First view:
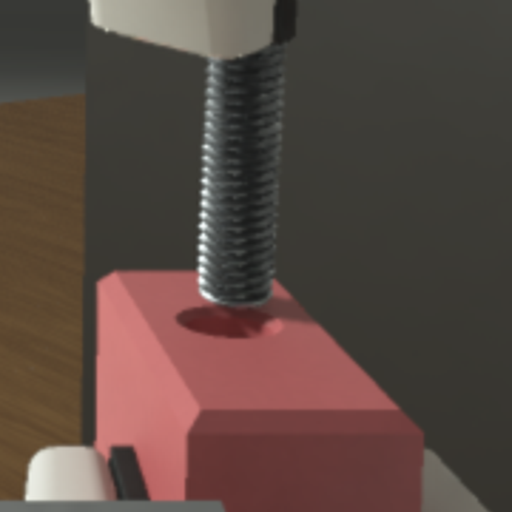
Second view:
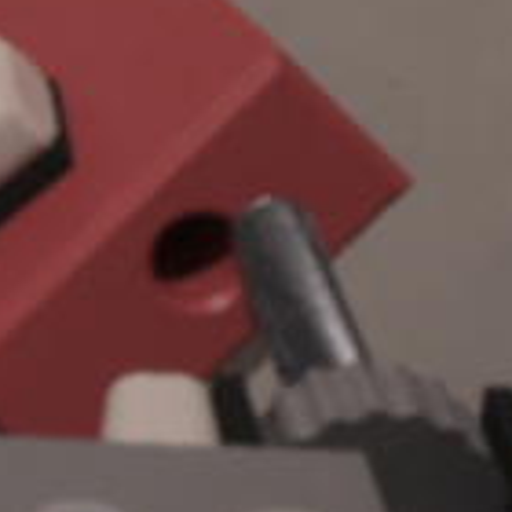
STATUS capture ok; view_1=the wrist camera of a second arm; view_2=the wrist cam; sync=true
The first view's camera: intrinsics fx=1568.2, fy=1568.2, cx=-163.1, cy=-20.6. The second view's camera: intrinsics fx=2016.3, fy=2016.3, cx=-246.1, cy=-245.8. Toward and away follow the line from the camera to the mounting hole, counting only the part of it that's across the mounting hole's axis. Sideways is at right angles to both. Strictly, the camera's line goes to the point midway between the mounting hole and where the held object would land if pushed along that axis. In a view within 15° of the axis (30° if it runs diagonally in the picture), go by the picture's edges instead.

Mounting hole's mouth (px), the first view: (228, 321)
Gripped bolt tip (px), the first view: (235, 292)
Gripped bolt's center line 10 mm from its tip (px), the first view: (240, 178)
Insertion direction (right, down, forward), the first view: [0.00, 1.00, 0.10]
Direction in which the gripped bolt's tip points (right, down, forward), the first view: [0.03, 0.96, 0.27]
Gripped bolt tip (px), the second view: (272, 232)
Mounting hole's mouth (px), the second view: (200, 262)
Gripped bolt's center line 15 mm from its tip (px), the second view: (317, 351)
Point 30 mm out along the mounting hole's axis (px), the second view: (364, 484)
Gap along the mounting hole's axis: 1 mm
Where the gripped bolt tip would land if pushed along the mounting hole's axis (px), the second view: (268, 228)
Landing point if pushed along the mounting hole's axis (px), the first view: (235, 301)

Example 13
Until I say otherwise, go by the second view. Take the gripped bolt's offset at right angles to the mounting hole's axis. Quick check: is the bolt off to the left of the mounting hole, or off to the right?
It's off to the right.

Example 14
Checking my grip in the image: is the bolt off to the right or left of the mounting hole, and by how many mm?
Right, 5 mm

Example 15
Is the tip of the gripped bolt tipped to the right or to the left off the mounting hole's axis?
Right

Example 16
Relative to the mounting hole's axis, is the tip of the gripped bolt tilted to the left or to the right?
Right
